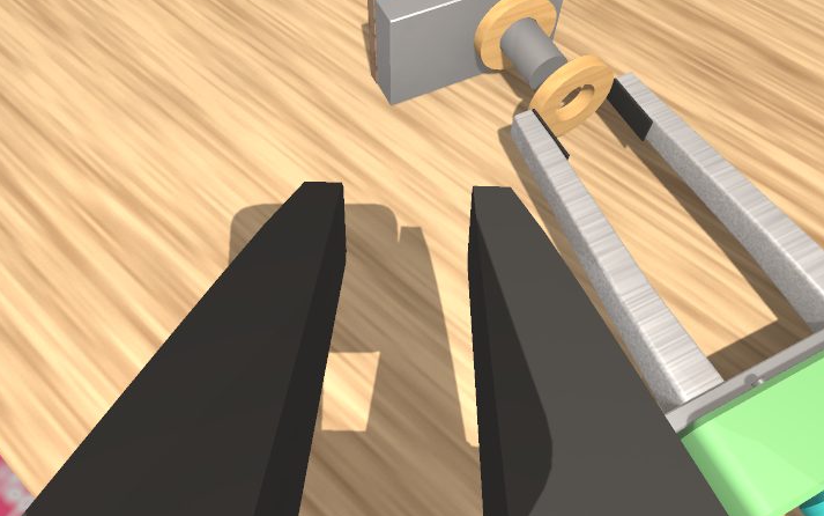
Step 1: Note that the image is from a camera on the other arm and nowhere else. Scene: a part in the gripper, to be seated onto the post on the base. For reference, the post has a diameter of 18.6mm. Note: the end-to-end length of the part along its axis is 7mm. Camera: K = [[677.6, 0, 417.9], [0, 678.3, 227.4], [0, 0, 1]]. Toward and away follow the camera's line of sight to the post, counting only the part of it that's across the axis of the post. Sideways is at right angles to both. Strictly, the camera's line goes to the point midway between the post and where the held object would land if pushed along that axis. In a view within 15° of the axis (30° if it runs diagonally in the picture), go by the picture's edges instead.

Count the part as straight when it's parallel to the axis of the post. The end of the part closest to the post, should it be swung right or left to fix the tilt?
It should be swung right.

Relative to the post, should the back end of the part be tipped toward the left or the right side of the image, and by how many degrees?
Toward the left side, 3 degrees
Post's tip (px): (548, 73)
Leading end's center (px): (565, 92)
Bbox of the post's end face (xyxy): [529, 55, 567, 90]
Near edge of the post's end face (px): (541, 64)
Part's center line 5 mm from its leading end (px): (572, 100)
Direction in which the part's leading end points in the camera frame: [-0.50, -0.74, 0.45]
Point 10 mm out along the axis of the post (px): (561, 89)
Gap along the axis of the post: 12.8 mm
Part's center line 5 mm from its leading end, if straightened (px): (572, 100)
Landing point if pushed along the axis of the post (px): (549, 71)
